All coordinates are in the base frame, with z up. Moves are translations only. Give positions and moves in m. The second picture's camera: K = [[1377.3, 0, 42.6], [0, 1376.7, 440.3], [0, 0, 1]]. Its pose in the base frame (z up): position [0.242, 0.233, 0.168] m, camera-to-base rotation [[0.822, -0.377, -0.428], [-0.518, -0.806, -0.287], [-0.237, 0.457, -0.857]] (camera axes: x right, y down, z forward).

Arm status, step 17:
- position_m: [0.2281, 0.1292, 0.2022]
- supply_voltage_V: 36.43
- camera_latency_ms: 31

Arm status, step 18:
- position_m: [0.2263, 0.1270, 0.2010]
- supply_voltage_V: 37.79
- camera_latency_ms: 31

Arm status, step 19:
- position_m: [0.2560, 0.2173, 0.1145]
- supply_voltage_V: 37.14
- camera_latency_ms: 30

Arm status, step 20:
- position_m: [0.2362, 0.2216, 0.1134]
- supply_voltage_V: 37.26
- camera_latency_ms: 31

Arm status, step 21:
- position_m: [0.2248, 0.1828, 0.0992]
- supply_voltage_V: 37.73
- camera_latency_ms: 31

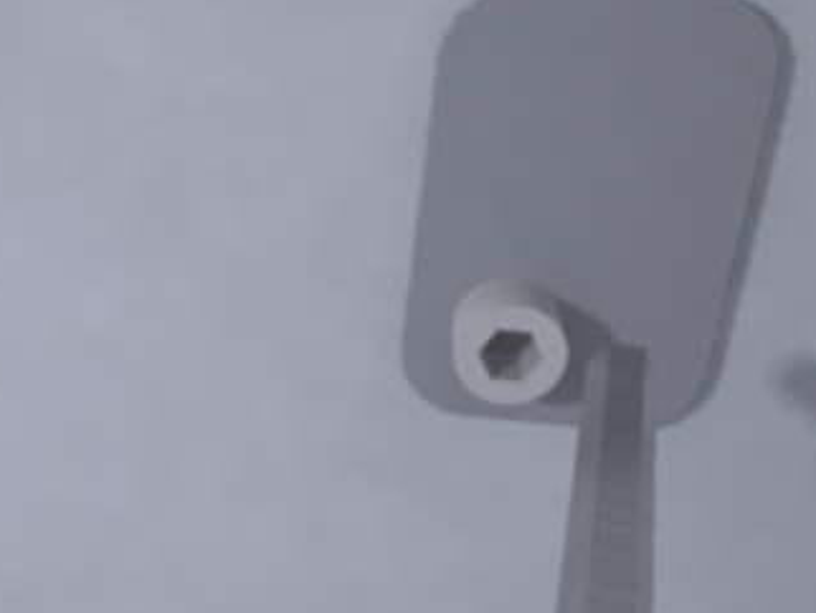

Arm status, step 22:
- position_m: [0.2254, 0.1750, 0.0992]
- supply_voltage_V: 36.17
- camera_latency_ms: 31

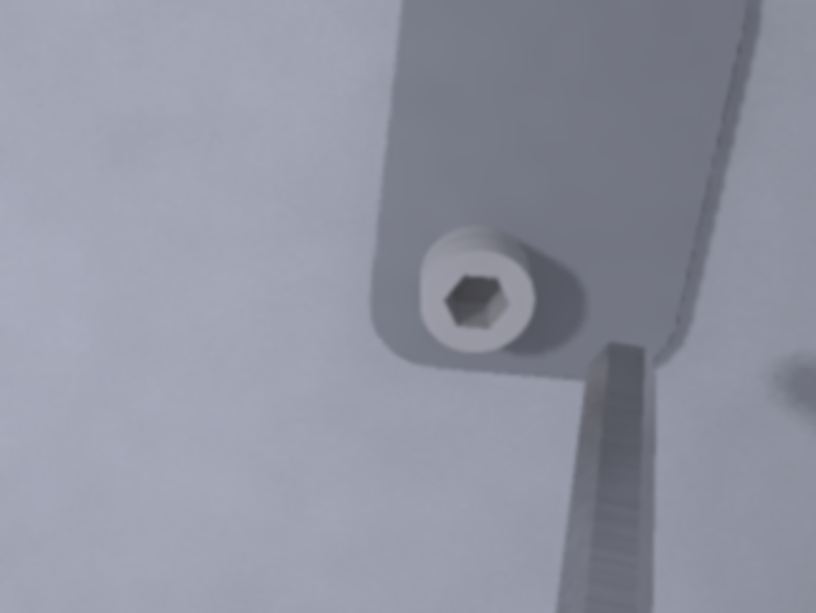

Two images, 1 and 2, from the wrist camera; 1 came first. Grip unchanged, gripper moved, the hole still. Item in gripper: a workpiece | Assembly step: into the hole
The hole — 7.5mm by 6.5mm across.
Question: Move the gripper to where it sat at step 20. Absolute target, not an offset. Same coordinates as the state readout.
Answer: [0.2362, 0.2216, 0.1134]
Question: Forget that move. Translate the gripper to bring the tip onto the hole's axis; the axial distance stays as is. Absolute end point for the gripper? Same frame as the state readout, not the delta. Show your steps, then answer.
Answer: Now at [0.2254, 0.1750, 0.0992]
Move by [-0.0123, 0.0054, 0.0000]
x: 0.2254 - 0.0123 = 0.2131
y: 0.1750 + 0.0054 = 0.1804
z: 0.0992 + 0.0000 = 0.0992
=> [0.2131, 0.1804, 0.0992]
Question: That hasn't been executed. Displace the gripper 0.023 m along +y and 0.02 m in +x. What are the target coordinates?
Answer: [0.2454, 0.1980, 0.0992]
